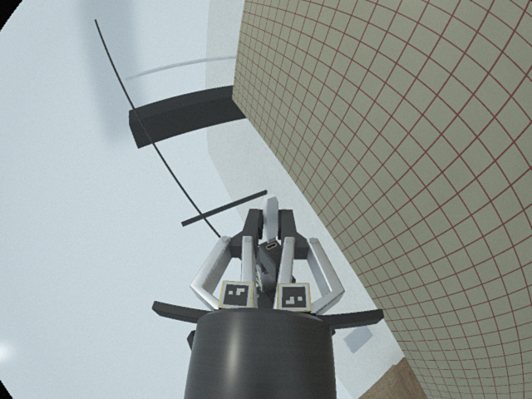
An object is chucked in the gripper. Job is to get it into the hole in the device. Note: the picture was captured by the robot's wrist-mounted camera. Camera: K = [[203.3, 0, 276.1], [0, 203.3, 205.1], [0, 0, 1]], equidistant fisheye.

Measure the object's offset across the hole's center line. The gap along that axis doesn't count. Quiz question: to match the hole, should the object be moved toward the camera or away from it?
Away from it
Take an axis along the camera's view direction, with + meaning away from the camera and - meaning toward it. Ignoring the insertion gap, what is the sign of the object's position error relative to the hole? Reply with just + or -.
-
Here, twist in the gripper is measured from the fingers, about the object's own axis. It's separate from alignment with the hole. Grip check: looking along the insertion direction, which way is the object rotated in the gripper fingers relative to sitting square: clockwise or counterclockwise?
Counterclockwise
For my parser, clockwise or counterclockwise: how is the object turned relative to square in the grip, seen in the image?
counterclockwise
